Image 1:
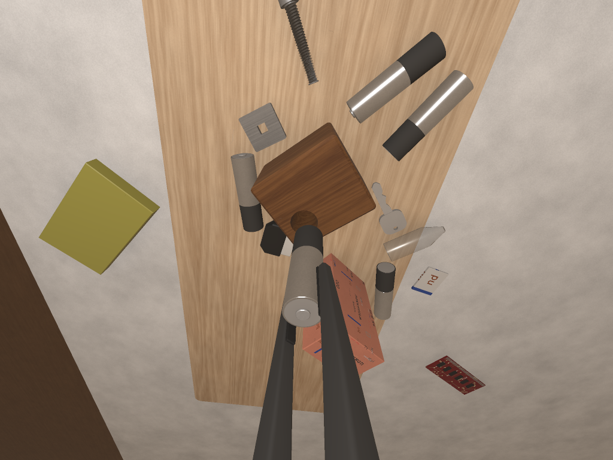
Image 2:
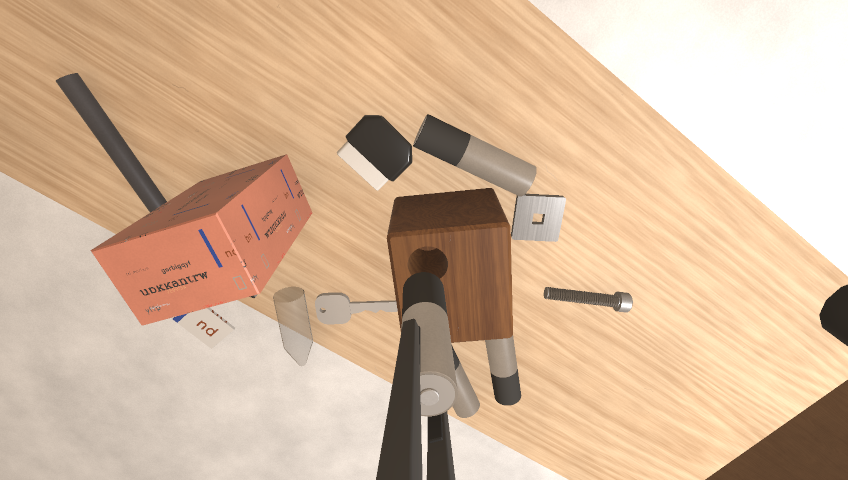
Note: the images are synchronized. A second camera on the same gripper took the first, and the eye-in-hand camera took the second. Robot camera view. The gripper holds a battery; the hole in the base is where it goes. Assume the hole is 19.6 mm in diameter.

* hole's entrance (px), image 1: (304, 222)
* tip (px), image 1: (308, 237)
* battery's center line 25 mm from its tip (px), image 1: (307, 259)
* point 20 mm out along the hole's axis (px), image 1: (303, 237)
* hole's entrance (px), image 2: (427, 264)
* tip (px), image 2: (423, 289)
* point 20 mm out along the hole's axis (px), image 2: (428, 285)
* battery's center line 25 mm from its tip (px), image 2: (425, 321)
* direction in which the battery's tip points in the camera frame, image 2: [-0.03, -0.40, 0.91]
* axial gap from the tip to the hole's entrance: 18.6 mm
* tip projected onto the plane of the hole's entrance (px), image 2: (423, 270)
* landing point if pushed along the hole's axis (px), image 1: (309, 223)
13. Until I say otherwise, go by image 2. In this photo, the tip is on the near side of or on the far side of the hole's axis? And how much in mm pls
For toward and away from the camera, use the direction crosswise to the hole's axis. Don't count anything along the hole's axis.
far side, 2.9 mm
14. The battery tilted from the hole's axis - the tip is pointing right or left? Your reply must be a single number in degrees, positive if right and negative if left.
-2
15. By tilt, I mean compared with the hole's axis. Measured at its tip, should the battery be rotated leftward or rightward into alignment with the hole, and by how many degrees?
Rightward, 2°
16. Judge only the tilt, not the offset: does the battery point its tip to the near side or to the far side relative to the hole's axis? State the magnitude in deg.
far side, 1°
